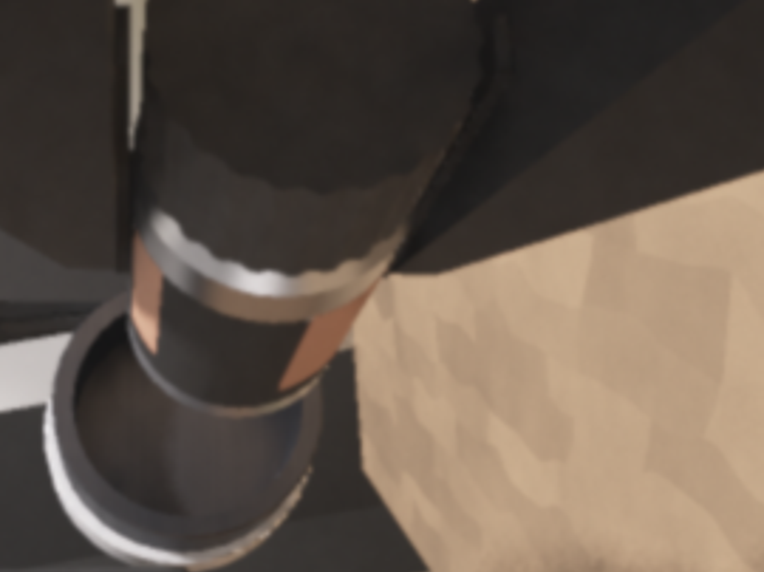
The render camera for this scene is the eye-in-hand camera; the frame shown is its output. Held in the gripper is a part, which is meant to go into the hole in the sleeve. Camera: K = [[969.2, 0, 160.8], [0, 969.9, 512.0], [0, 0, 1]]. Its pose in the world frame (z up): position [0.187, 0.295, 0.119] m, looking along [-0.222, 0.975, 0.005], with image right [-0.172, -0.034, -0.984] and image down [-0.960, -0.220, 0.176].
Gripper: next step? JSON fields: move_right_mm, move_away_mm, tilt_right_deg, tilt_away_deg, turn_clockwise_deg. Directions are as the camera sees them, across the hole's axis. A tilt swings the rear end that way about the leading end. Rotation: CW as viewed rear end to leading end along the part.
{"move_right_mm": -2.4, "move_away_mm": -2.6, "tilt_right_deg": 1, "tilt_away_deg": 0, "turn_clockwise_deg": 0}
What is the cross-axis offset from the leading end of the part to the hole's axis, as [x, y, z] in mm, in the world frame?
[-1.1, -0.8, 3.3]
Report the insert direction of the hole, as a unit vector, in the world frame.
[-0.39, 0.91, 0.09]
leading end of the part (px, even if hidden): [231, 322]
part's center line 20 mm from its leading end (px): [255, 238]
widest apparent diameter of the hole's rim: 231 px
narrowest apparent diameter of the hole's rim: 219 px
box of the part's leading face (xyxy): [146, 243, 317, 404]
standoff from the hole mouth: 24.3 mm
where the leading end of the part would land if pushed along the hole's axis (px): [210, 390]
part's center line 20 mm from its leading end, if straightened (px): [258, 239]
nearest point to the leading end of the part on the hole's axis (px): [205, 337]
